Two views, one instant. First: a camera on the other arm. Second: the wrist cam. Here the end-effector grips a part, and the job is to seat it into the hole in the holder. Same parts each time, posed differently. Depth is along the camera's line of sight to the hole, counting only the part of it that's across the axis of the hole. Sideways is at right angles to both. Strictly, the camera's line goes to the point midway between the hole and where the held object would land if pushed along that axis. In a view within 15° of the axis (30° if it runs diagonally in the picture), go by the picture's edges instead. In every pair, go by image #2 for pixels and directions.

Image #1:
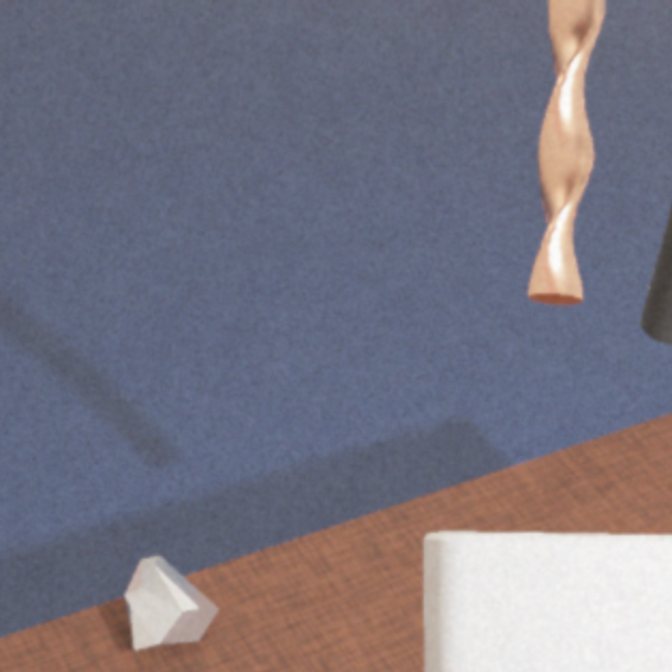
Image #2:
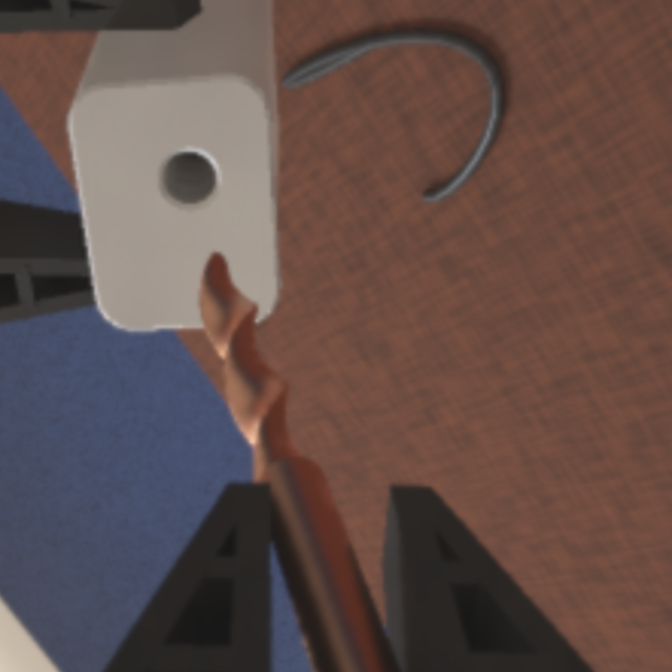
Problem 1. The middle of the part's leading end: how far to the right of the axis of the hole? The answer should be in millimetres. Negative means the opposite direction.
+4.6
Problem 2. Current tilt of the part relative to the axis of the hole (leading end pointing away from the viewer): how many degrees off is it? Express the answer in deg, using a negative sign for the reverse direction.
-1
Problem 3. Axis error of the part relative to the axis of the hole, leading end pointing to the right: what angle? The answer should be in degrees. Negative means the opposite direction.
-12
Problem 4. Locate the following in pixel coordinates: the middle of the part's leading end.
(217, 276)
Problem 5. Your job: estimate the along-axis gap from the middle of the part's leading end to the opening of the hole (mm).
26.3

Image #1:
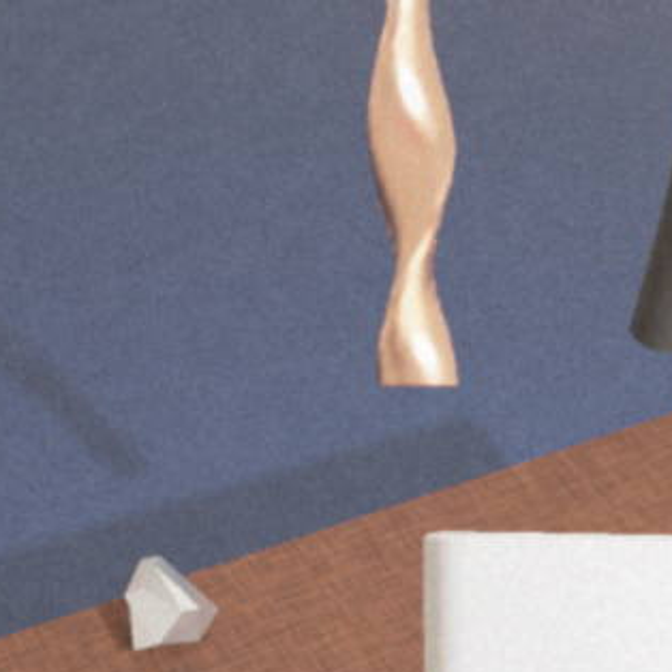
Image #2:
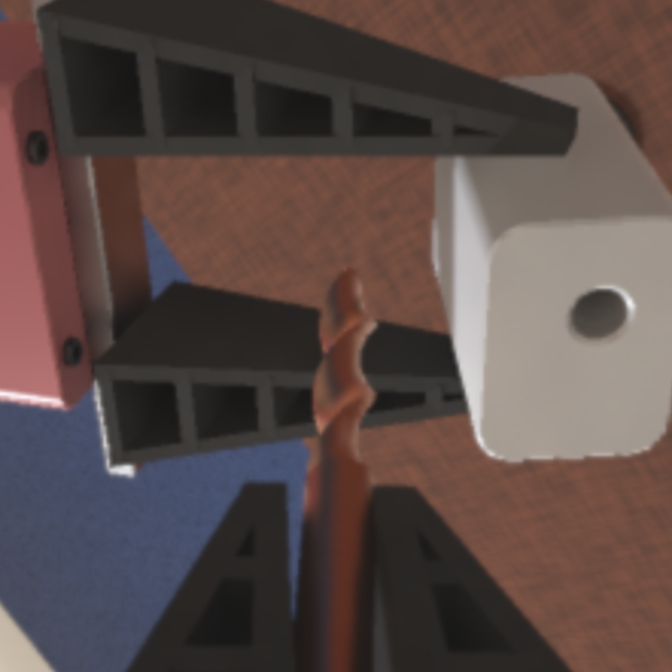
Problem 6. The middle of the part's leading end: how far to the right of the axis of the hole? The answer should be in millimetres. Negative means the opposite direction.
-27.3
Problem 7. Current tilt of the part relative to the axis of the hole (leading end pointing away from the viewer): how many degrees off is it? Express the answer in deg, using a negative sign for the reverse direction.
+2
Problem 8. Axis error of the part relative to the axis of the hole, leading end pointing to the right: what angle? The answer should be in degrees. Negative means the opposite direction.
+4
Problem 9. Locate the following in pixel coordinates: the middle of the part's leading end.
(349, 293)
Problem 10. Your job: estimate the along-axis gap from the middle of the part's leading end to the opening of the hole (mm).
11.7

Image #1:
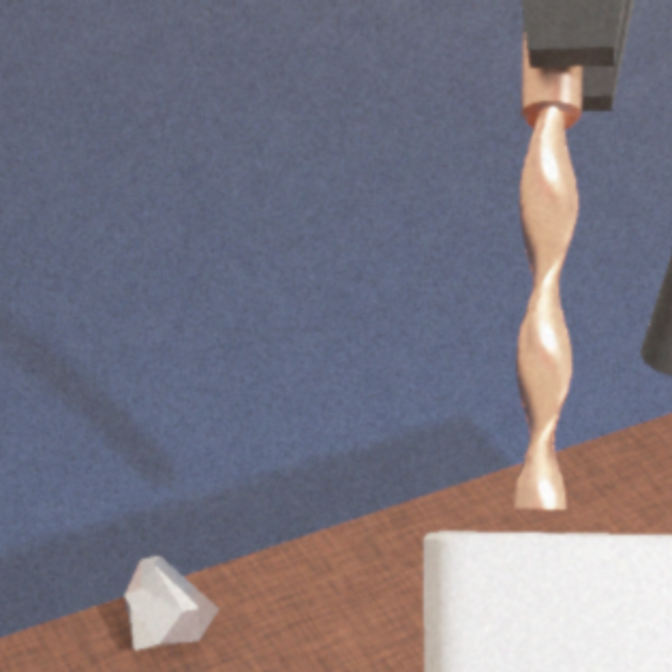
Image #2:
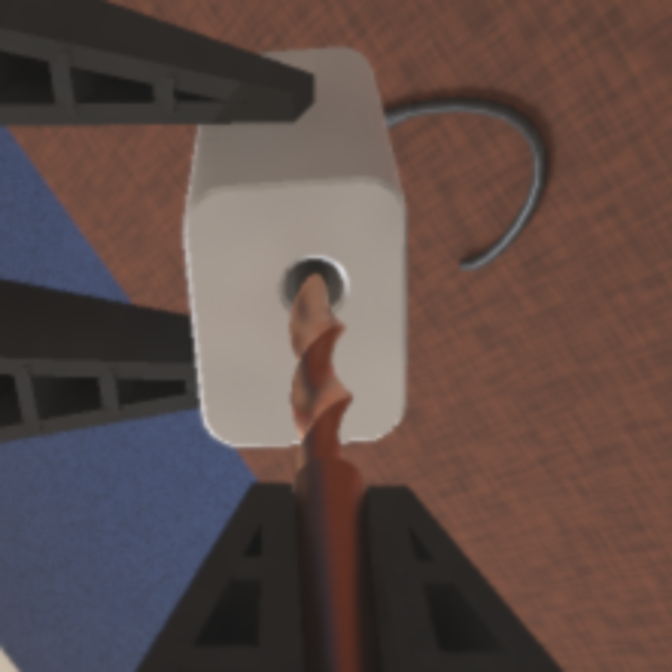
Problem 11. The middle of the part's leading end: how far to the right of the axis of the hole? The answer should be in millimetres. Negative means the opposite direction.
+0.2
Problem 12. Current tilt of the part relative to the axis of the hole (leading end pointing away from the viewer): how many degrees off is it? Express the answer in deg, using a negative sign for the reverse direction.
0
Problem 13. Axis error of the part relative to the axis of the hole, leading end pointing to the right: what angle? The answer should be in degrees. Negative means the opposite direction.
0
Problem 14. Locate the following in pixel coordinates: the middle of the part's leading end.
(316, 299)
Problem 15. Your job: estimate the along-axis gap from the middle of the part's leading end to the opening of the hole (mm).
2.9
